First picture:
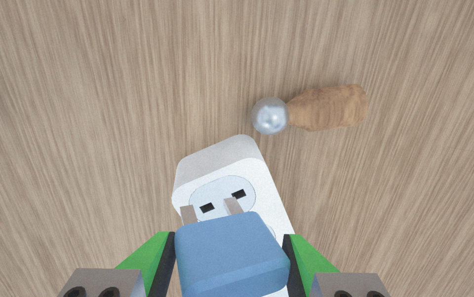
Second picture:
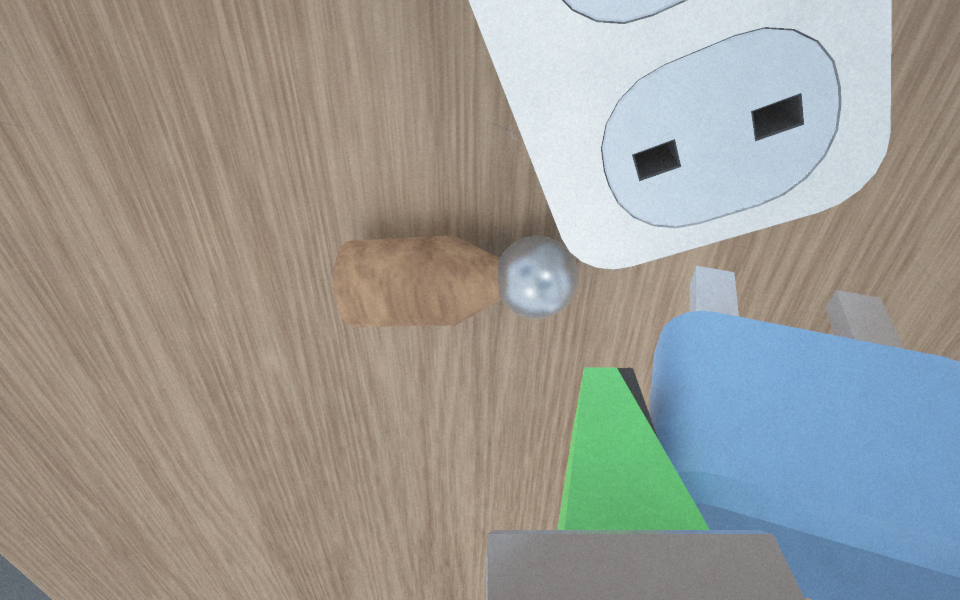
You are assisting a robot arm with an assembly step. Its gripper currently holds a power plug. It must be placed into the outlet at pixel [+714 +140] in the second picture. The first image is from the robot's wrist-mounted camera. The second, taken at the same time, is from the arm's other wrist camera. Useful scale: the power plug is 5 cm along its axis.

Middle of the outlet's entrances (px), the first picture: (222, 201)
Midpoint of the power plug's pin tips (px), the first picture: (208, 204)
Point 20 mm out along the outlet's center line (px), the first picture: (225, 224)
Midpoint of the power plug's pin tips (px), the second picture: (779, 288)
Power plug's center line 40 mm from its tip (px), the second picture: (823, 492)
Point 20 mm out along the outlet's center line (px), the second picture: (747, 179)
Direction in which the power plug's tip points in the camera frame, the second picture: [0.33, -0.60, 0.73]
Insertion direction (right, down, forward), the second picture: [0.13, -0.58, 0.80]
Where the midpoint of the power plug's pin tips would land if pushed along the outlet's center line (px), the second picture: (737, 225)
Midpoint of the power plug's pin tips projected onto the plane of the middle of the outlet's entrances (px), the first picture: (207, 178)
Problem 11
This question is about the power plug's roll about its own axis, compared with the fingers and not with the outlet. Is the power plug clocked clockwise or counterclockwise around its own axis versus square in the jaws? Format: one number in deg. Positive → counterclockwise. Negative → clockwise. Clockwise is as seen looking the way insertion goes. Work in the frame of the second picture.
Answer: 0
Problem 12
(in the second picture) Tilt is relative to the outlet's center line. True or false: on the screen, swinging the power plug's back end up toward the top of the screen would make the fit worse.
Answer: False
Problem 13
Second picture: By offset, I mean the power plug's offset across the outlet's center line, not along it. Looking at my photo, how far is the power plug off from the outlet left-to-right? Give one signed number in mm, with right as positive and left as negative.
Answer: +9.5 mm
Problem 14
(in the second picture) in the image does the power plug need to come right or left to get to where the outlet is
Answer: left
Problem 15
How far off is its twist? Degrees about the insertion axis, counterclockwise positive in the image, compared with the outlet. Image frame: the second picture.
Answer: -25
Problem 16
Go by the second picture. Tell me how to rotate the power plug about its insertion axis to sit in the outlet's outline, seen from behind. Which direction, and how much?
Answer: Counterclockwise, 25 degrees
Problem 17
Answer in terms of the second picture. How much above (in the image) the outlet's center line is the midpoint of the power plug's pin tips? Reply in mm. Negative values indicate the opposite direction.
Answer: -17.8
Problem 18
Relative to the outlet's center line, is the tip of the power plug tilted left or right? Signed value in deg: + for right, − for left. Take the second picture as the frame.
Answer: 12
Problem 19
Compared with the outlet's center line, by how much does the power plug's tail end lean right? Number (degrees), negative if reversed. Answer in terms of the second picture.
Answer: -12
